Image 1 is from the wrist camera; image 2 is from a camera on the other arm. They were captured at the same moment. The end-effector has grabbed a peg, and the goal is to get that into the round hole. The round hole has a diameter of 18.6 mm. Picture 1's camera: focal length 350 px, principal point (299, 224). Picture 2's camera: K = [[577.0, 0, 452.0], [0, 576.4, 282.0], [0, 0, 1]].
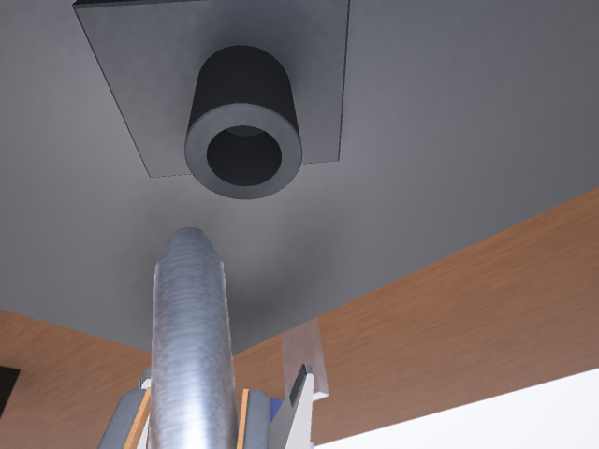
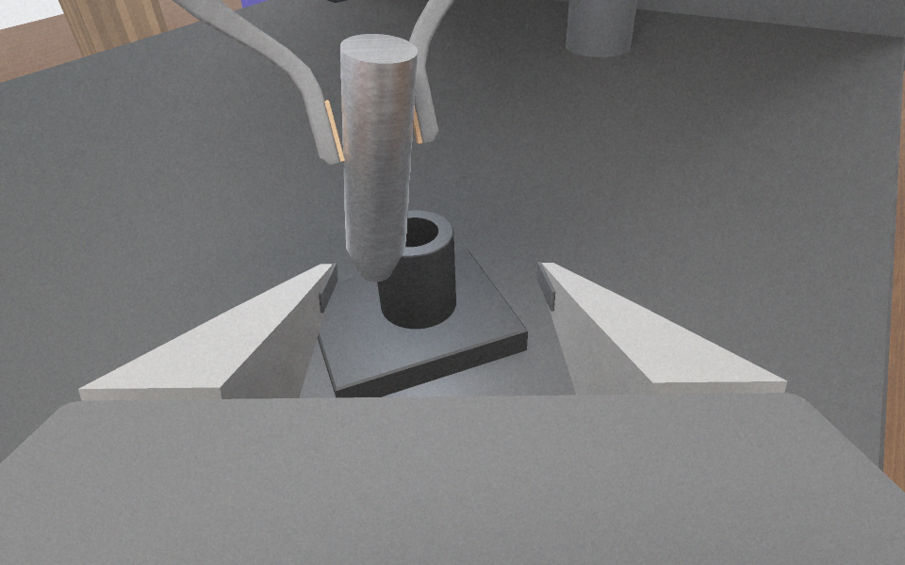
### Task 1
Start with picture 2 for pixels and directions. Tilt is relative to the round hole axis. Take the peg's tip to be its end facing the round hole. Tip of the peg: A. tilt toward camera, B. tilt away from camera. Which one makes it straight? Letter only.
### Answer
A
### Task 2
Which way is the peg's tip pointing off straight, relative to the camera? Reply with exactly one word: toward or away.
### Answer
away
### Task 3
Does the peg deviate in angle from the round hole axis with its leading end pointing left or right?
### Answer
left
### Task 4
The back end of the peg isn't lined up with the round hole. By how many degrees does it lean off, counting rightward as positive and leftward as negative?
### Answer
+7°
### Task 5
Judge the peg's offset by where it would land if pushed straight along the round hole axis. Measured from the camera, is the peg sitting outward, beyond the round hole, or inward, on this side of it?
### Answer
Inward
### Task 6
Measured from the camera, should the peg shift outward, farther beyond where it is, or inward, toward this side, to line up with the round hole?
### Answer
Outward
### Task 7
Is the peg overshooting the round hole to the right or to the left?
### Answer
left
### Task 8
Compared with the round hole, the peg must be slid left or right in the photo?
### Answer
Right
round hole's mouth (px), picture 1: (244, 158)
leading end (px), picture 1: (189, 237)
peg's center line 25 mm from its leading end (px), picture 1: (191, 320)
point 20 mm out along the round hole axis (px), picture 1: (244, 216)
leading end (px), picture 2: (375, 271)
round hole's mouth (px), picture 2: (412, 231)
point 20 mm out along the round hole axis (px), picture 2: (407, 181)
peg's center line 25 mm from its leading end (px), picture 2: (376, 204)
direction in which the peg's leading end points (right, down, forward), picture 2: [-0.10, 0.73, 0.67]
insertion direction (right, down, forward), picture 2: [0.03, 0.78, 0.63]
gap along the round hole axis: 4 mm
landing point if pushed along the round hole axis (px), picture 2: (377, 282)
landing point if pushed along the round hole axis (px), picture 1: (190, 225)
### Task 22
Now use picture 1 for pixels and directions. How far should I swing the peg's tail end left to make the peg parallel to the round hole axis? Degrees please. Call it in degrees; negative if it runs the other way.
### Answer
7
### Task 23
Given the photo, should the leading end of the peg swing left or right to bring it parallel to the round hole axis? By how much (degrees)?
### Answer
7° right
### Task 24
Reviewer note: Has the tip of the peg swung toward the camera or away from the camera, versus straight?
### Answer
The tip has swung 4° toward the camera.
